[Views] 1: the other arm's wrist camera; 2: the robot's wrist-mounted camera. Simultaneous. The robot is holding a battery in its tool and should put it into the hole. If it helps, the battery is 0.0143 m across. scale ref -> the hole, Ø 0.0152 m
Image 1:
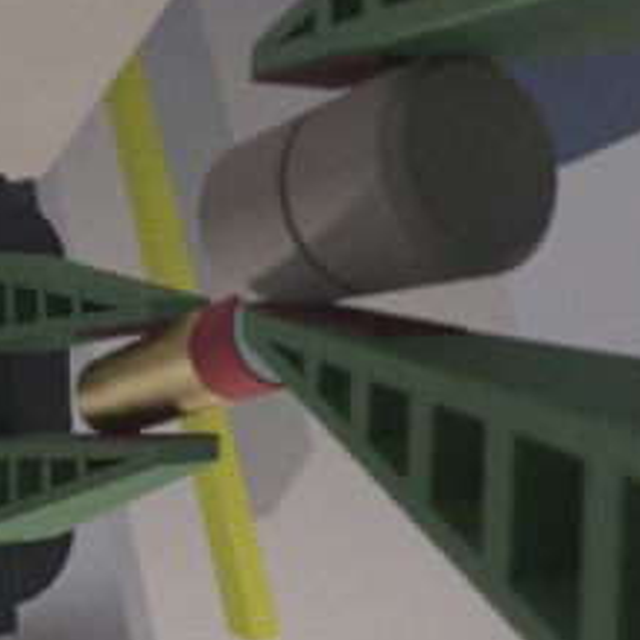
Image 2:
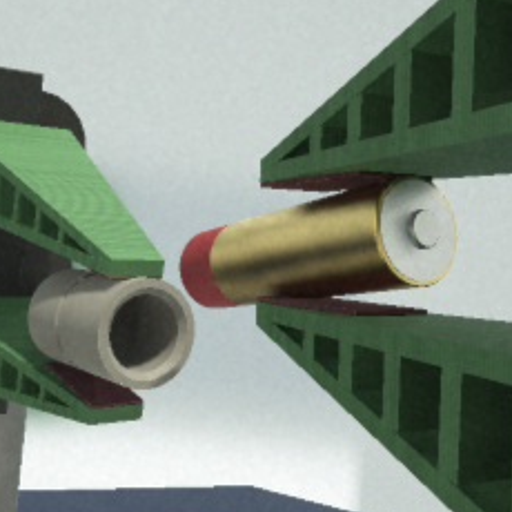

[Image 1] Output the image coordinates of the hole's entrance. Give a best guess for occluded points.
[275, 222]
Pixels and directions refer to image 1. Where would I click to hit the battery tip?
[275, 334]
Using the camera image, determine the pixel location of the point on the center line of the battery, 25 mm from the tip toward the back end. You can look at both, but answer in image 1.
[182, 369]
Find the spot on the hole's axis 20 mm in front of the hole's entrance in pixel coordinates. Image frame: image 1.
[200, 245]
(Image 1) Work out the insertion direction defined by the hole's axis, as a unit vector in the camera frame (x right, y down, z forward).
[0.43, -0.19, -0.88]
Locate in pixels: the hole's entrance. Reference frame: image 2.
[148, 334]
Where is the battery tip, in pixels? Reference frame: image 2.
[213, 269]
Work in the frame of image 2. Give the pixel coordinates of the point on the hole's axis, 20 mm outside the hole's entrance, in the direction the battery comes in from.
[208, 349]
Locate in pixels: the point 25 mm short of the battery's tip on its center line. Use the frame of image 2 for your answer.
[296, 253]
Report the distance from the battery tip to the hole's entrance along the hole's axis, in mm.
12
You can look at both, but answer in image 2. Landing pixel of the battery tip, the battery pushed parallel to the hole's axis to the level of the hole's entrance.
[178, 266]
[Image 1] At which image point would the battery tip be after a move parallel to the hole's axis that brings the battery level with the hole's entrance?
[325, 328]
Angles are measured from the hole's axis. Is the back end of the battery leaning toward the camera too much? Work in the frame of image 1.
Yes
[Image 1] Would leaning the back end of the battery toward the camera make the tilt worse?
Yes
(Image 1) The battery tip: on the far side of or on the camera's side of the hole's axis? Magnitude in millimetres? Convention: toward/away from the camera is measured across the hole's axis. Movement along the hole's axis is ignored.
4 mm to the far side
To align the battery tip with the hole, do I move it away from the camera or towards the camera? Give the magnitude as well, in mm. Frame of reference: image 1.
4 mm towards
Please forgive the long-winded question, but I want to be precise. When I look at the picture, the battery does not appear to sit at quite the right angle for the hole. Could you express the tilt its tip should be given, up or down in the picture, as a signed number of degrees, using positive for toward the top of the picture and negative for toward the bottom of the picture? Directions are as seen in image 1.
-8°
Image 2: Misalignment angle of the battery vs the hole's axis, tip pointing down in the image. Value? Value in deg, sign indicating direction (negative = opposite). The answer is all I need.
8
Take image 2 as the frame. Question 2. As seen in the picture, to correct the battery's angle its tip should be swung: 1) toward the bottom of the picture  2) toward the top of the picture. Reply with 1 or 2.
2
